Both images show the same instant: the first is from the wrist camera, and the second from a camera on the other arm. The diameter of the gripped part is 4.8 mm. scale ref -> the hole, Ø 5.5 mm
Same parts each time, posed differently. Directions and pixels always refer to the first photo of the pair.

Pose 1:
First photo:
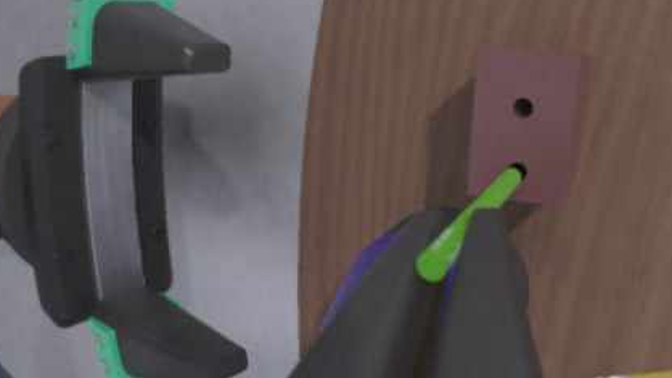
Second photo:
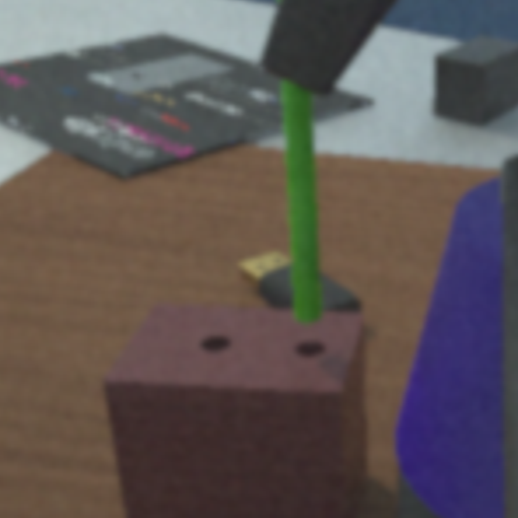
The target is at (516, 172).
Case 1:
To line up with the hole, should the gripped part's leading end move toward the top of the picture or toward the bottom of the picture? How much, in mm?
0.0 mm
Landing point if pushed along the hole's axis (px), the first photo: (516, 172)
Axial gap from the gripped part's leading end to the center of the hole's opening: 6.8 mm

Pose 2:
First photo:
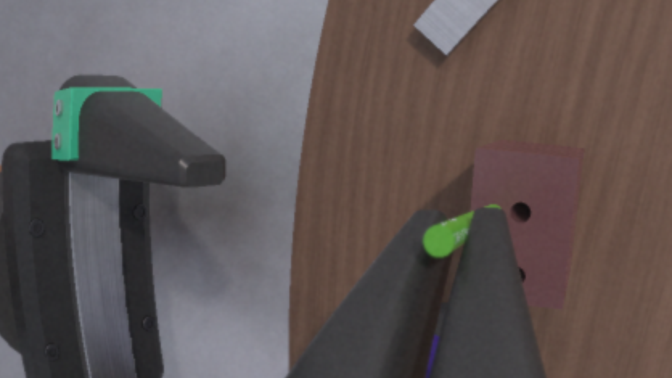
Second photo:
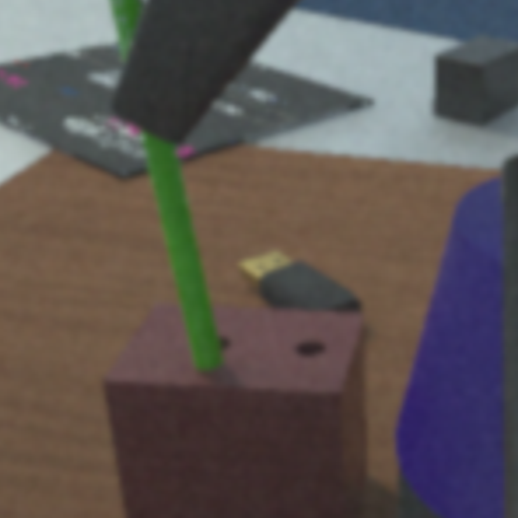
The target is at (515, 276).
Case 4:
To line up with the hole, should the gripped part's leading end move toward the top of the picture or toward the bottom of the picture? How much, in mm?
Down, 16.9 mm
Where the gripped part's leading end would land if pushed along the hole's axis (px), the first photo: (493, 213)
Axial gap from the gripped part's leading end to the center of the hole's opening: 0.5 mm

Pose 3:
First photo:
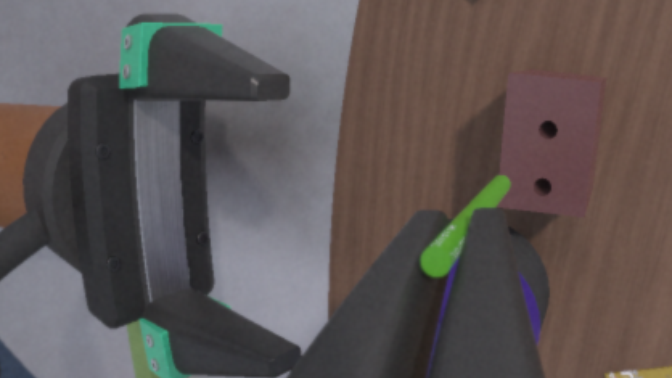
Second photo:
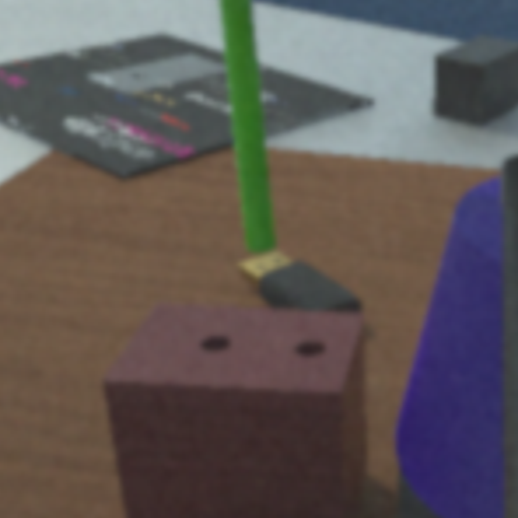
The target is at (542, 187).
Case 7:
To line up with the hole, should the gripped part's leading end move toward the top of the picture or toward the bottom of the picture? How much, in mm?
Down, 6.4 mm
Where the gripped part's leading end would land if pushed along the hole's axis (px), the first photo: (518, 166)
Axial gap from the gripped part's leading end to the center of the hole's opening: 24.0 mm

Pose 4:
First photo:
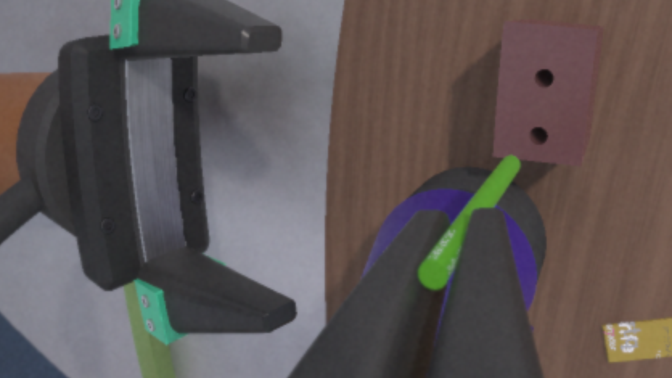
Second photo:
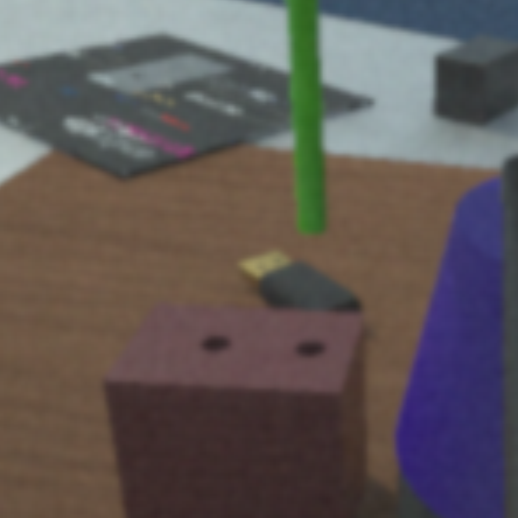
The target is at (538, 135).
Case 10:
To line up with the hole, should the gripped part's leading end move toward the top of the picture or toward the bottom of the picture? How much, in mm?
Up, 1.7 mm
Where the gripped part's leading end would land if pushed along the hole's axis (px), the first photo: (527, 141)
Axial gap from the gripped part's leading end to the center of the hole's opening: 25.6 mm

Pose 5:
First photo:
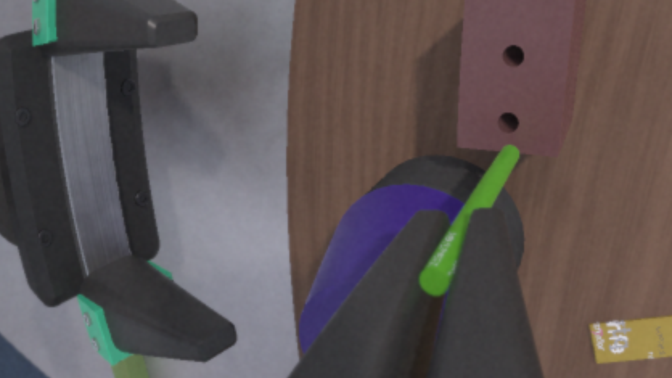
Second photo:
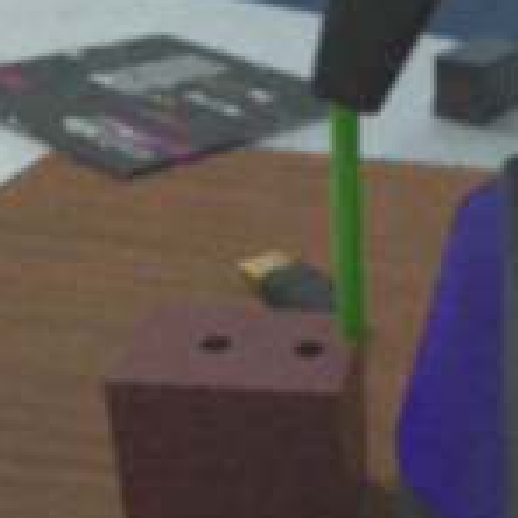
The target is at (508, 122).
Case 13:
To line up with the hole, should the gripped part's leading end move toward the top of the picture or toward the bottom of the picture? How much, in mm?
Up, 7.4 mm
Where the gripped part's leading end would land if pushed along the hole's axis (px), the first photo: (512, 150)
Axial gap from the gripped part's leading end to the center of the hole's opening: 3.0 mm

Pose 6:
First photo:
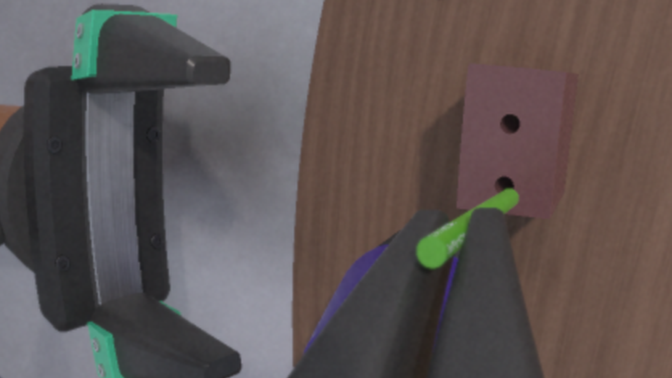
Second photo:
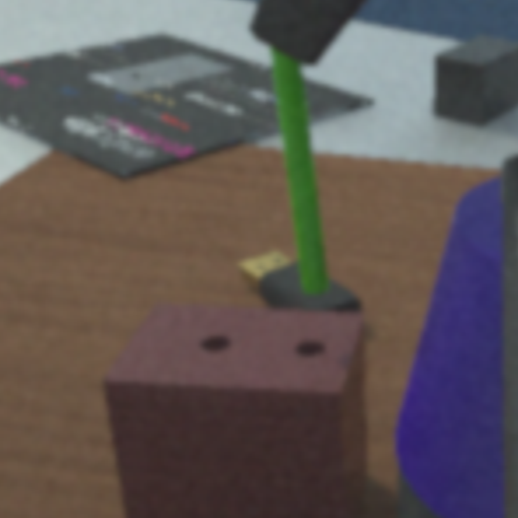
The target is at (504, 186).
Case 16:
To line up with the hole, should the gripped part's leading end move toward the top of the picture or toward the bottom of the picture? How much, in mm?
Up, 1.3 mm
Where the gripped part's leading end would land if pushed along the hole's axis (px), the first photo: (517, 190)
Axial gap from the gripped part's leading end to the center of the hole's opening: 10.6 mm
